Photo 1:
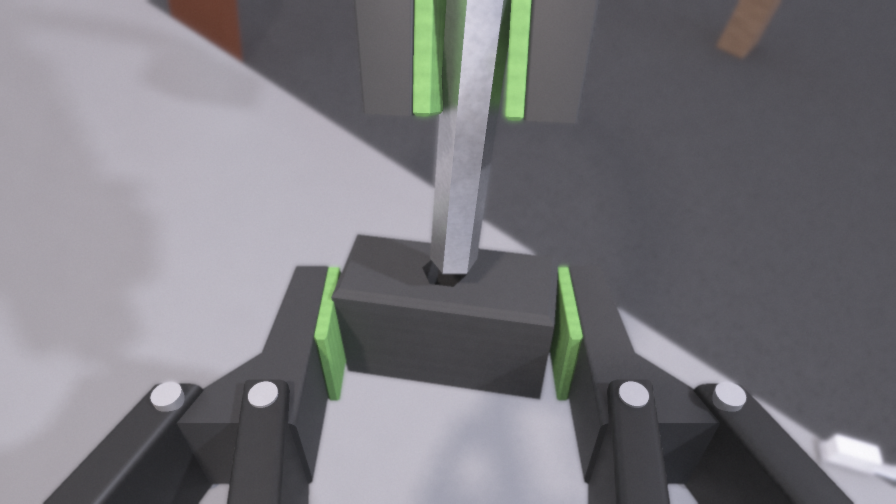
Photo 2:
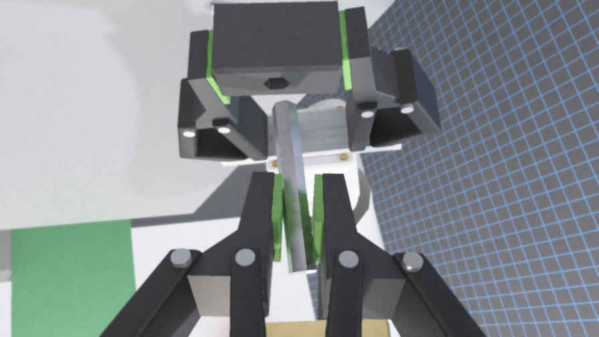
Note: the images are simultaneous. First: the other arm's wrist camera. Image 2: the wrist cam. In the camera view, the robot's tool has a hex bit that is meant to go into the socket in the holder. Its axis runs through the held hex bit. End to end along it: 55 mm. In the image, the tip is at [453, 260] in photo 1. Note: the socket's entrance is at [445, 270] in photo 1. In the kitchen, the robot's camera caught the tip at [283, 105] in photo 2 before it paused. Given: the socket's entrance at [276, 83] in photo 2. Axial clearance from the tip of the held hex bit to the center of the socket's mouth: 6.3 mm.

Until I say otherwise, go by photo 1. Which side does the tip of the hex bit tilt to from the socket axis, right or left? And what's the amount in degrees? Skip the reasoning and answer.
4° left
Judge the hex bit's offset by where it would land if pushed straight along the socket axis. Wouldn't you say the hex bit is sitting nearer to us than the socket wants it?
Yes
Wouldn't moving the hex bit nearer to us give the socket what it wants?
No
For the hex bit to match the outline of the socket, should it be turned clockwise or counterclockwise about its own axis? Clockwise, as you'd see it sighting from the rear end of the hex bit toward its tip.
Clockwise
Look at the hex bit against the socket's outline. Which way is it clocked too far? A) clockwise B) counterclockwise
B
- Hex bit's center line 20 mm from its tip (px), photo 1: [462, 172]
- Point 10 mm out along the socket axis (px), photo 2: [277, 111]
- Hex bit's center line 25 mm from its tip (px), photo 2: [291, 176]
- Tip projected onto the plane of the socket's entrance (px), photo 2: [283, 88]
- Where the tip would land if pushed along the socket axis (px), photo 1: [453, 283]
